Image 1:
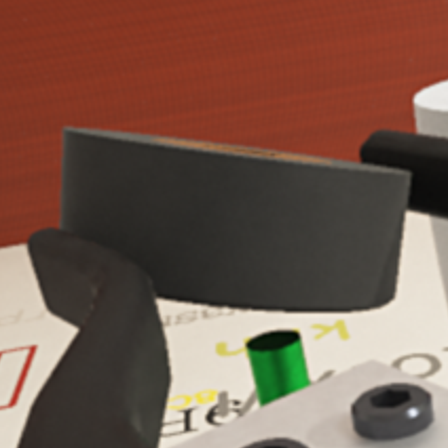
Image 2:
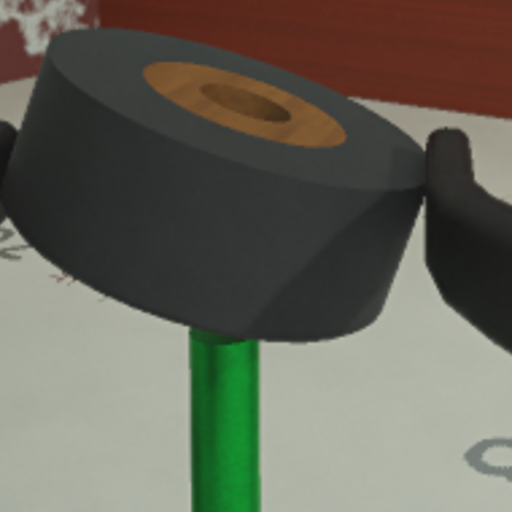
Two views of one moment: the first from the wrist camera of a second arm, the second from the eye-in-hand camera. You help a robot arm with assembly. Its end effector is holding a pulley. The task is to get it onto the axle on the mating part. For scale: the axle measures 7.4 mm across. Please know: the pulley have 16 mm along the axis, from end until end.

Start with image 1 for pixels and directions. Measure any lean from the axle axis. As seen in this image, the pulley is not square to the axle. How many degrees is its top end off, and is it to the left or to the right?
17 degrees, to the right
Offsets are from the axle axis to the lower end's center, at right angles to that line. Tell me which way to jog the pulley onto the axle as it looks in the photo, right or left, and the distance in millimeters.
Right, 3.5 millimeters
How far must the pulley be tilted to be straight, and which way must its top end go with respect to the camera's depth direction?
9 degrees, top end toward the camera
